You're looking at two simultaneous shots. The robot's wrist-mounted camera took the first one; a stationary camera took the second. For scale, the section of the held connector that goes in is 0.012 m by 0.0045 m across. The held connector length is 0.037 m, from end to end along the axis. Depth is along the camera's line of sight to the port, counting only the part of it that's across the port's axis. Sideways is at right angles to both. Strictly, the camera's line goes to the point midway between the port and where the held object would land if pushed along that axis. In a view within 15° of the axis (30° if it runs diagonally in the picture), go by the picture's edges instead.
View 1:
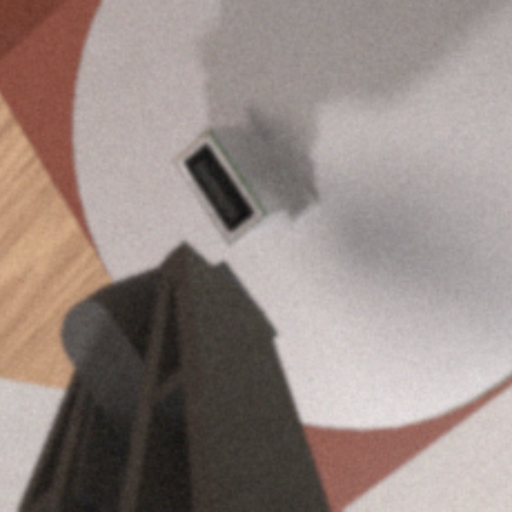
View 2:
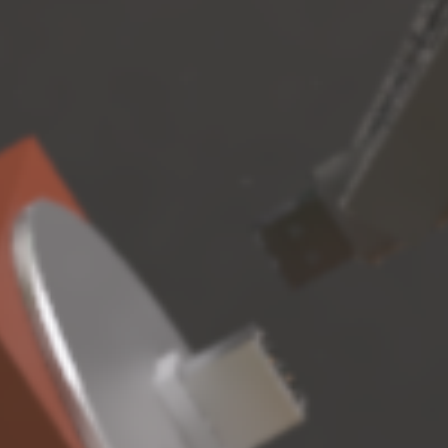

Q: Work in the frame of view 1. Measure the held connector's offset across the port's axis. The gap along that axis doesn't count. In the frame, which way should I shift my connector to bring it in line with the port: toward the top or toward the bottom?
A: top

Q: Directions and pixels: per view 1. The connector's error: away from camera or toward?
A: Toward the camera.

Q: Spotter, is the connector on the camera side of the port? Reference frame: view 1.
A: Yes

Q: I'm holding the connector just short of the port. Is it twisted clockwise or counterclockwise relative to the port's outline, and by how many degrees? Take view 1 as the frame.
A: Counterclockwise, 4 degrees.

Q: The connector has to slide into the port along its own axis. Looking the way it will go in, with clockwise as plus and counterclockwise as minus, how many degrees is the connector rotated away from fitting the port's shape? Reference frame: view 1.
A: -4°
